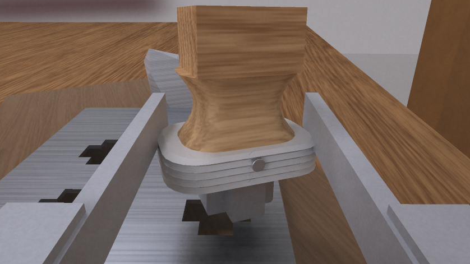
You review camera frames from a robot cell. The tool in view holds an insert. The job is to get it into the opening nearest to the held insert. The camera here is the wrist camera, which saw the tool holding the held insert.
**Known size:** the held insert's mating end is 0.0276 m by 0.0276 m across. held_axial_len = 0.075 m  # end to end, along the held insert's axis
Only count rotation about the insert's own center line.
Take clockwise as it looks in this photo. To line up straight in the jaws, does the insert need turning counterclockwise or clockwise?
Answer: clockwise
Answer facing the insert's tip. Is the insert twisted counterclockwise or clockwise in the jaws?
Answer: clockwise
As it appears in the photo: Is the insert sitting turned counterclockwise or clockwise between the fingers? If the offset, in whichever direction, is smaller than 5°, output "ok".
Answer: counterclockwise
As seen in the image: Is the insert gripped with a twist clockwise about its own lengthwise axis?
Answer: no
